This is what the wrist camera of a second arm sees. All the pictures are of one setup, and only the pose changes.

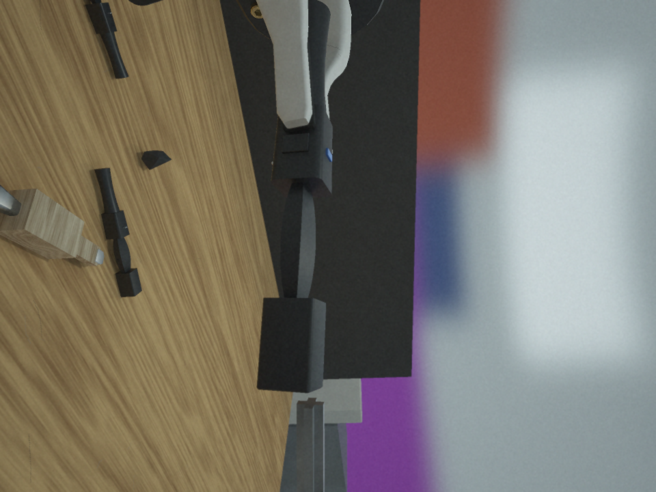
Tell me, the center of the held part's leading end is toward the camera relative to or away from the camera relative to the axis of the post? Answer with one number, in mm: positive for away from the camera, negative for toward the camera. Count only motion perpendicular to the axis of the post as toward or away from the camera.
-0.8

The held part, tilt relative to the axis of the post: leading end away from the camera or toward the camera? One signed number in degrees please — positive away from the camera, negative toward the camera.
-14

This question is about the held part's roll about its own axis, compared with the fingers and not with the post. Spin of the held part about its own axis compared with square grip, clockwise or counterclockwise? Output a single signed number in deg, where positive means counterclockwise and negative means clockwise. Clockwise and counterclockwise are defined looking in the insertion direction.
0

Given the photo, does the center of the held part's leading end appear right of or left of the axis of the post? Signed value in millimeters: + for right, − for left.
-3.7
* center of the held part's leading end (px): (290, 388)
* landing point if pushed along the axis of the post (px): (291, 405)
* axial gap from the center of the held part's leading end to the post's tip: 3.1 mm

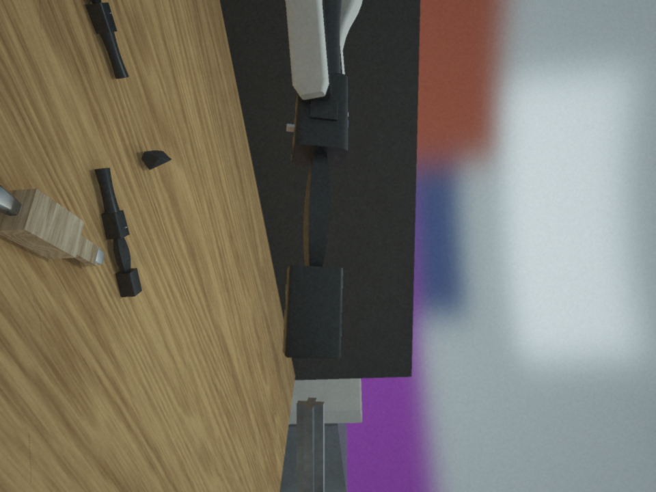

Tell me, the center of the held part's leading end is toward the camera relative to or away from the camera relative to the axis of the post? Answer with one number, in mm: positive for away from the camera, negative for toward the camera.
0.0

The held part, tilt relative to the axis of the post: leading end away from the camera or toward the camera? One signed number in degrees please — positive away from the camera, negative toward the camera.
-11

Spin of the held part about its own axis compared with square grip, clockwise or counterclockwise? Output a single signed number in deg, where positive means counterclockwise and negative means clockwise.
22

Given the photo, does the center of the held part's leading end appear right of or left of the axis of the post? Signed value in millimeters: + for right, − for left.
0.0
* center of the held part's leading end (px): (310, 355)
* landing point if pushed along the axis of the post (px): (310, 402)
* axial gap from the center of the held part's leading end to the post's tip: 9.1 mm

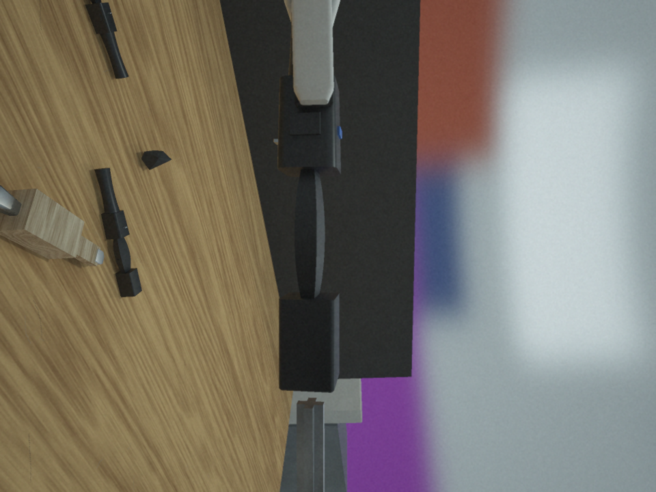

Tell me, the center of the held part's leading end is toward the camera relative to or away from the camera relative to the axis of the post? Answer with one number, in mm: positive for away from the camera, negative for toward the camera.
0.0

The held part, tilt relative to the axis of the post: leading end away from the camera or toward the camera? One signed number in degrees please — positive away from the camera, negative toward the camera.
0

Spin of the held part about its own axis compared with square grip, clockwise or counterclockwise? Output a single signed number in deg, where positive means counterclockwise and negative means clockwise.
-8

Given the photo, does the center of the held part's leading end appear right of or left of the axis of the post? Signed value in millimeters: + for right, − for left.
0.0
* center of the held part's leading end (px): (310, 382)
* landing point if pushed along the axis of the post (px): (310, 402)
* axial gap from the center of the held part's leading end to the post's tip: 4.0 mm

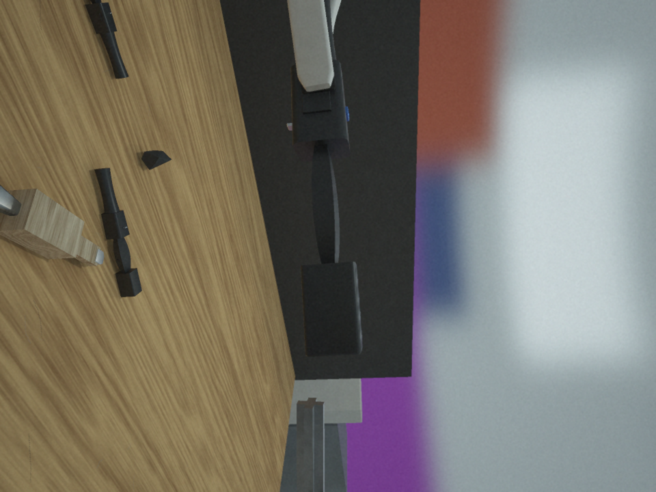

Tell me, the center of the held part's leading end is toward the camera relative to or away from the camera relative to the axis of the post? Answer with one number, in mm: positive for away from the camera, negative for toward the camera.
-0.1

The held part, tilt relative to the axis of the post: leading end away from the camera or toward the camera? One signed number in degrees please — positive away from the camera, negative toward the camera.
-9

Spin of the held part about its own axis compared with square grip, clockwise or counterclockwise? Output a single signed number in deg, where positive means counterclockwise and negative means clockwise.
0

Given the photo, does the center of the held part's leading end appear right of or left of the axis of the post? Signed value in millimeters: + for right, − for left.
4.9
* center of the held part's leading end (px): (335, 352)
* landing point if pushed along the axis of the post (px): (335, 402)
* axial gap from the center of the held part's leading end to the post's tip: 9.8 mm

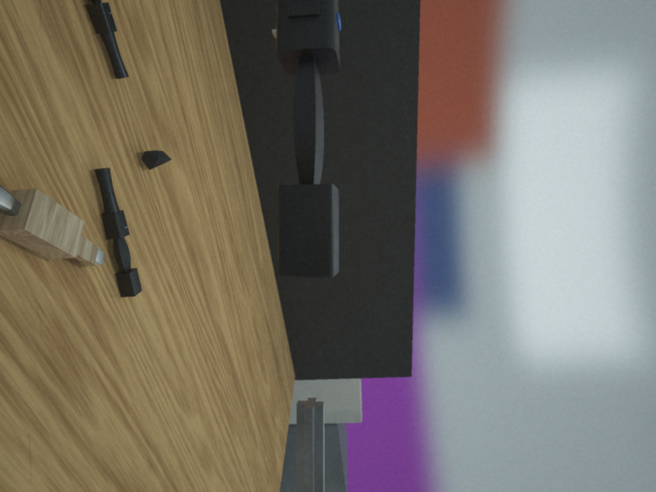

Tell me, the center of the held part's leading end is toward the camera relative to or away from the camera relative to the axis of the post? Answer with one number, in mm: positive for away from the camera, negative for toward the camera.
0.0

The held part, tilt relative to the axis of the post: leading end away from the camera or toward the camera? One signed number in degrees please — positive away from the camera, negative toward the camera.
0

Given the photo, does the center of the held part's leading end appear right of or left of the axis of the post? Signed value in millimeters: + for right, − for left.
0.0
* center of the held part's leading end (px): (310, 275)
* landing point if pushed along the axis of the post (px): (310, 402)
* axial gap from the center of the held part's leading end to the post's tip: 24.6 mm

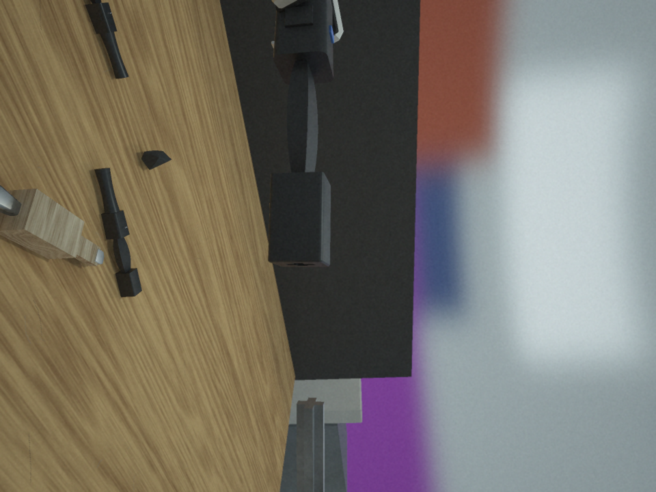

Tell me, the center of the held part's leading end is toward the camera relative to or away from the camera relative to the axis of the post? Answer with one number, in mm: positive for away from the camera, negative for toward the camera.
0.5

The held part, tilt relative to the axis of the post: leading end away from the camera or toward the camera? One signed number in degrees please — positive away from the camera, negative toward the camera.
-9

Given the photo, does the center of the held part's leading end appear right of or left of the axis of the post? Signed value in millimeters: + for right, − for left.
-1.9
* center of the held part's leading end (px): (300, 264)
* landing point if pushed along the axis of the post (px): (300, 402)
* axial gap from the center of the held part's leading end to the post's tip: 26.6 mm

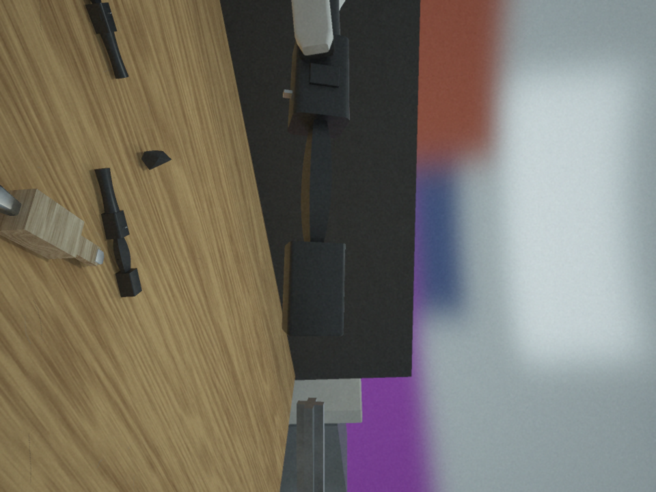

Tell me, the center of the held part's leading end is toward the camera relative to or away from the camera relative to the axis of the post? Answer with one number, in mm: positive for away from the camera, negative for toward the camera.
-1.5

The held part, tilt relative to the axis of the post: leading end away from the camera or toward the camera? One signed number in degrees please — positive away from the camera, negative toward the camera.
-7

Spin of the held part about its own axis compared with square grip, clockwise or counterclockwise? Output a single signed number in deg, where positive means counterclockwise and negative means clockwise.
19

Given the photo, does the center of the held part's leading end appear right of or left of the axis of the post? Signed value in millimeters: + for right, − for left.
0.2
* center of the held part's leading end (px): (311, 333)
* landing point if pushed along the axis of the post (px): (311, 406)
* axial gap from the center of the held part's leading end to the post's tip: 13.9 mm

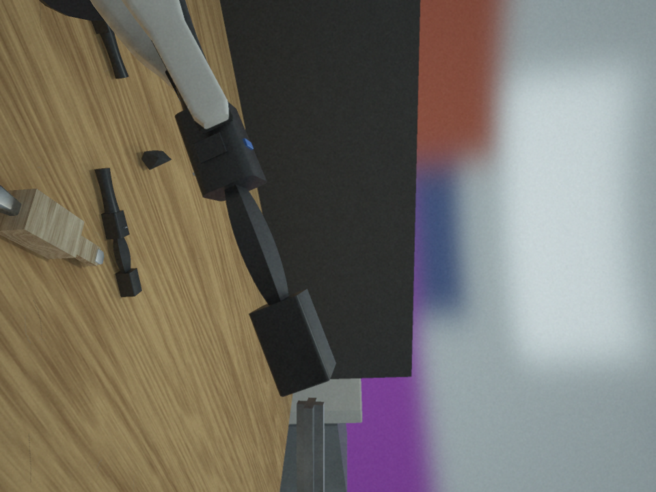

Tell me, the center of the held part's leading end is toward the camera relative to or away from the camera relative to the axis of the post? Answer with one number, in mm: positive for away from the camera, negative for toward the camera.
1.4

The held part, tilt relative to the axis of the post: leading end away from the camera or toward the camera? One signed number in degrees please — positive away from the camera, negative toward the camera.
-4

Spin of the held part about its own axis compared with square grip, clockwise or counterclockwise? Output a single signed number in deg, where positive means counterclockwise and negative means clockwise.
-19

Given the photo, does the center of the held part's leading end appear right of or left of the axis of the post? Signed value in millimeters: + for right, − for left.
-0.1
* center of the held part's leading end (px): (309, 380)
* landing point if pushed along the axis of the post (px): (309, 400)
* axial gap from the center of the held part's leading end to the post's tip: 3.9 mm
